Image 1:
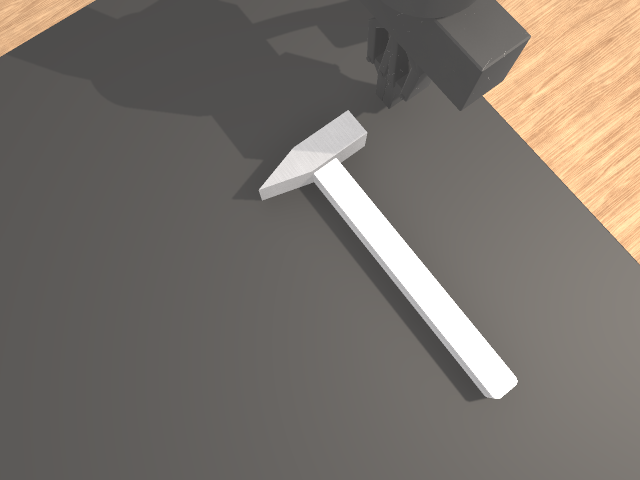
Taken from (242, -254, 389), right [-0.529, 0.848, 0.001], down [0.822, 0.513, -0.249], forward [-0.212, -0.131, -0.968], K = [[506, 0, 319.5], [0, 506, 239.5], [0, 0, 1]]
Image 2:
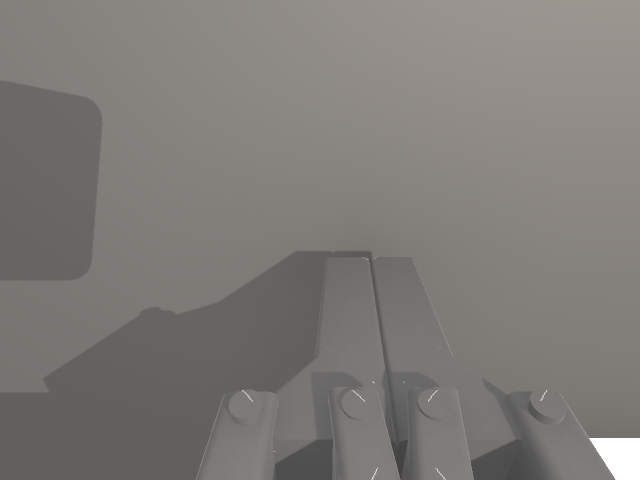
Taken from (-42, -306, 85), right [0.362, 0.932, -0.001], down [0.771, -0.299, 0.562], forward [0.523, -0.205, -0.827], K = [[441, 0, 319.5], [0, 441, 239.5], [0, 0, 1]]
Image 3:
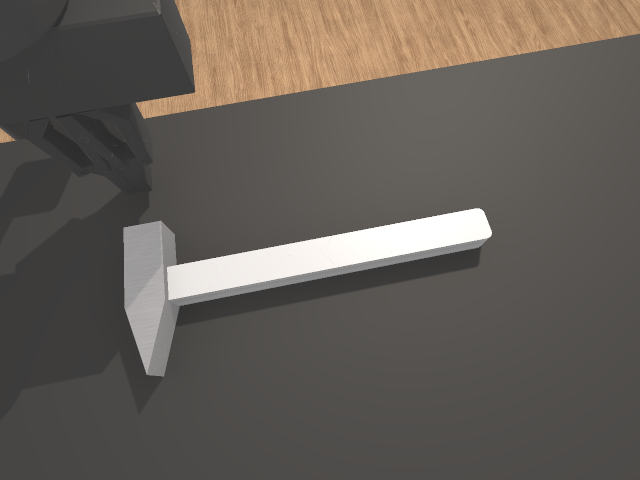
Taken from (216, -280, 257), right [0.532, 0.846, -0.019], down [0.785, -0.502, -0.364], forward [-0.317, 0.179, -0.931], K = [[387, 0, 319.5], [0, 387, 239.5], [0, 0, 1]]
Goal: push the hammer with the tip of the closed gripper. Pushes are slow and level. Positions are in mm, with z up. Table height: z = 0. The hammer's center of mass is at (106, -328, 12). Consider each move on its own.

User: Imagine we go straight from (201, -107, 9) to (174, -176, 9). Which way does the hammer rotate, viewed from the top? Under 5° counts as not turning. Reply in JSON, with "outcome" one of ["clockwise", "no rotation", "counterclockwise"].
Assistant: {"outcome": "no rotation"}

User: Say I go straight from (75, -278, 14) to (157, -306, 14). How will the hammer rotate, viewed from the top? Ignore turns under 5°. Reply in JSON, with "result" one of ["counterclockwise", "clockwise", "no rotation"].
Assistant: {"result": "clockwise"}

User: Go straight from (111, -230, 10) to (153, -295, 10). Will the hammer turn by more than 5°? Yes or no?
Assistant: Yes

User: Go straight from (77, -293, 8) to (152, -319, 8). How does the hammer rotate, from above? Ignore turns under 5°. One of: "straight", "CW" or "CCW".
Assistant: CW

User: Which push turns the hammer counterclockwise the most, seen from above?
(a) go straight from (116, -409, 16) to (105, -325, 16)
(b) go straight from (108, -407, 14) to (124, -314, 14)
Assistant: (b)

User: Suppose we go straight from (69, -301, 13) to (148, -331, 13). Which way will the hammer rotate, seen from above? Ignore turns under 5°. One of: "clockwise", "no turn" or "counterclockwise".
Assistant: clockwise

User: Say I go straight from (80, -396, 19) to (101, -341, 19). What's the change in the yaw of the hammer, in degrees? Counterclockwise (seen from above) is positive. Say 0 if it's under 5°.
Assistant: 0

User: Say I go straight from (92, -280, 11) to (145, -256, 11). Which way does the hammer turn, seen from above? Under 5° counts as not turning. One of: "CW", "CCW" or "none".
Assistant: CW
